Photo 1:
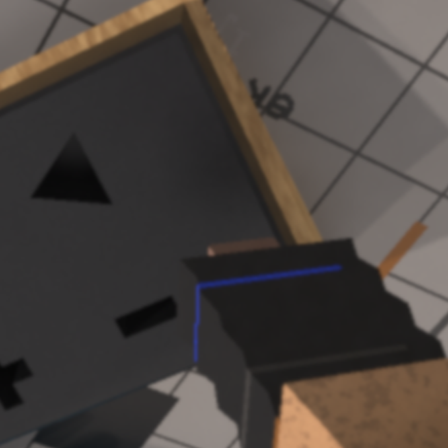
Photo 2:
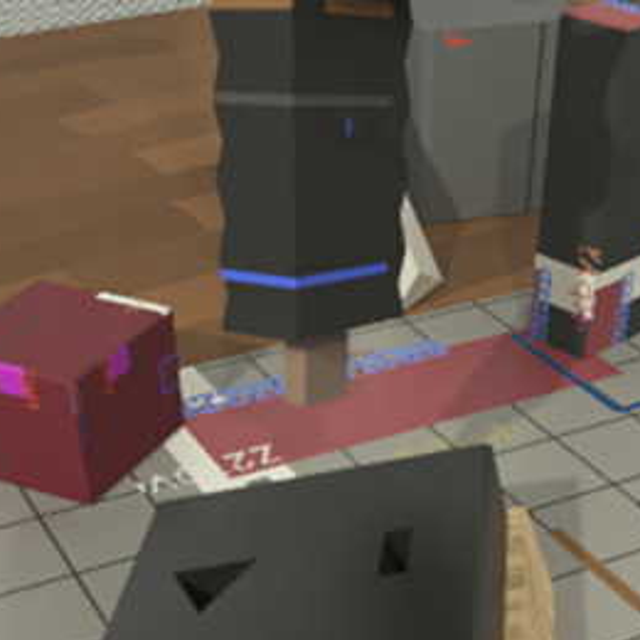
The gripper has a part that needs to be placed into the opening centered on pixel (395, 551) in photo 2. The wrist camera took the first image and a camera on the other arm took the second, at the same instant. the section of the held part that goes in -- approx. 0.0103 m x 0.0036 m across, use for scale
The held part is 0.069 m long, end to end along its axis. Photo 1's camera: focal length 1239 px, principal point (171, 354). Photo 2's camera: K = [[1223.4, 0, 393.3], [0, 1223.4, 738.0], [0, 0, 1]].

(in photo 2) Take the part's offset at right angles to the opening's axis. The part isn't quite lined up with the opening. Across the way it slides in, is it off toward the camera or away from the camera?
away
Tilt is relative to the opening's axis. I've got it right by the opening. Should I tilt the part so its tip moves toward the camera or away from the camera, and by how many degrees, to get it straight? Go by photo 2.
Tip away from the camera, 11.3°
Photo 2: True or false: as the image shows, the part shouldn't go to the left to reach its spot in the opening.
True
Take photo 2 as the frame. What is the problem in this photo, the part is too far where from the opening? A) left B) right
A
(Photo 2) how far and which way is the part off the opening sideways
4.3 mm left
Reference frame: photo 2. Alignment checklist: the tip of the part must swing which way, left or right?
right
